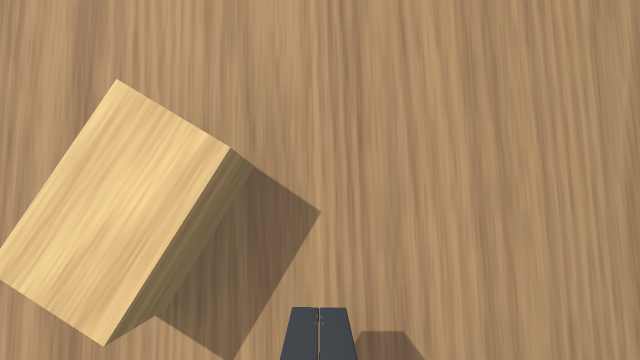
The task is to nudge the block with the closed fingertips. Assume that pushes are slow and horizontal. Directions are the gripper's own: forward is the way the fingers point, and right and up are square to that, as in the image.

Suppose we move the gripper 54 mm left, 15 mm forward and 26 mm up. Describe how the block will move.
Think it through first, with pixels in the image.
The push goes from (319, 324) to (147, 223).
In the image, it goes mostly left.
The center of mass is at (143, 209). Projected to the push's height, it's at (125, 208).
The push's line passes through the center of mass.
Pushing left, through the center of mass, slides it with almost no turn.
Answer: It slides along with almost no turn.

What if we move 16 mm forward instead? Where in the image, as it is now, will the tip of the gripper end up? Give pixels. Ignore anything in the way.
(319, 289)
